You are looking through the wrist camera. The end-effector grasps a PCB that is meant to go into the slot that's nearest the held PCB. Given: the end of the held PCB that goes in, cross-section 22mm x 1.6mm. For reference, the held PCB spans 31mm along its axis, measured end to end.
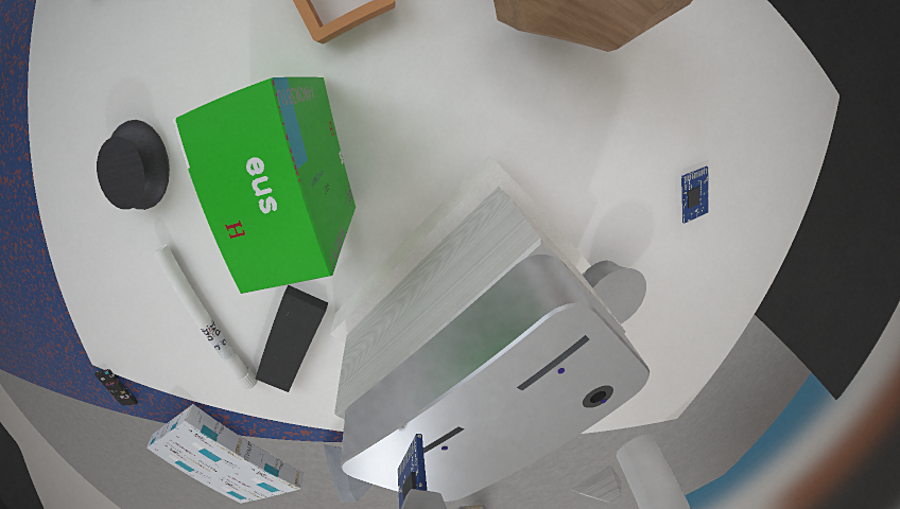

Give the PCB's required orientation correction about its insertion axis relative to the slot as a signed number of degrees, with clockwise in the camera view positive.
26°
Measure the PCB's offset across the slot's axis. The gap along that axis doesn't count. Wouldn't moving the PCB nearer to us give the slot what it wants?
No
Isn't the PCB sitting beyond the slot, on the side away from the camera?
No
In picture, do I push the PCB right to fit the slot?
Yes
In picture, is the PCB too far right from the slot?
No
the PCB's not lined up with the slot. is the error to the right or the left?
to the left
